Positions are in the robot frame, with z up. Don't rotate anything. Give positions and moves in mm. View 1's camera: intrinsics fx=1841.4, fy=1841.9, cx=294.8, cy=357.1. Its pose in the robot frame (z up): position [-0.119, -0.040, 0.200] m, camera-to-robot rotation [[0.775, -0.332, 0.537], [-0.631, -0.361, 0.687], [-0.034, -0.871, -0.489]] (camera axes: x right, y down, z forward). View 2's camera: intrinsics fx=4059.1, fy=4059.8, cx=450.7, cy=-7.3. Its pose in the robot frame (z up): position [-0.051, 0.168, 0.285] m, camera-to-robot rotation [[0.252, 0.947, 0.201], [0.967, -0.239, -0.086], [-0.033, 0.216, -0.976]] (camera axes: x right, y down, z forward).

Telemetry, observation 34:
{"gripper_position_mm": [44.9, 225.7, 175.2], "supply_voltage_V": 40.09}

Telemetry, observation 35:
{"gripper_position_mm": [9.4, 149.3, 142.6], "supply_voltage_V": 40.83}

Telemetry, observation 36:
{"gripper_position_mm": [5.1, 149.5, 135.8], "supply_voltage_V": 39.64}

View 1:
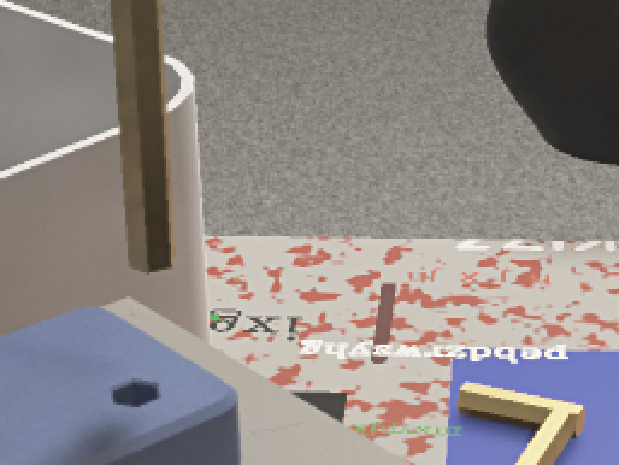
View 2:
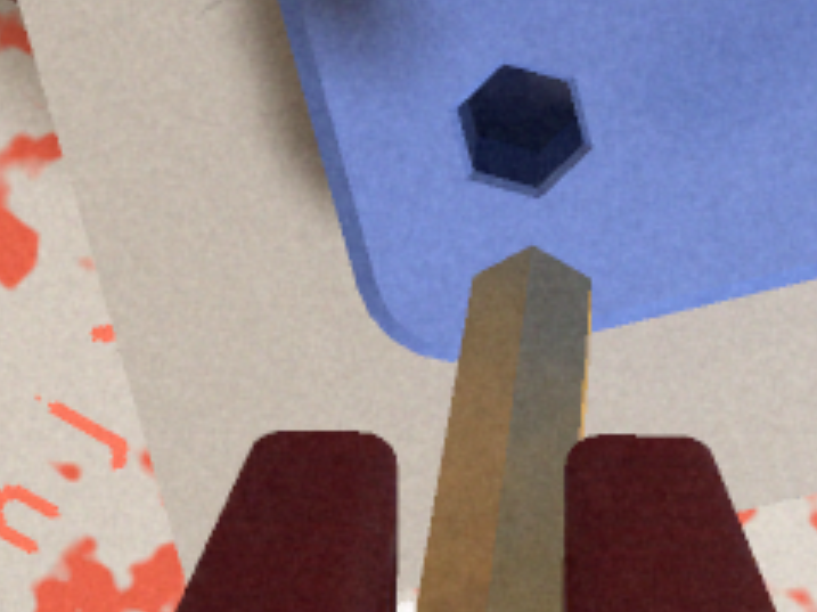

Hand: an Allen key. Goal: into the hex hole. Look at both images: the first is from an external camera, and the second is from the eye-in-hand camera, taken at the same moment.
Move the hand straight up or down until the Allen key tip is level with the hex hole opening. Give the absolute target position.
[5.1, 149.5, 117.0]
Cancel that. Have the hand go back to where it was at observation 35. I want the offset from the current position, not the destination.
[4.3, -0.2, 6.8]
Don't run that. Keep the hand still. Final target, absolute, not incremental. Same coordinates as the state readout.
[5.1, 149.5, 135.8]
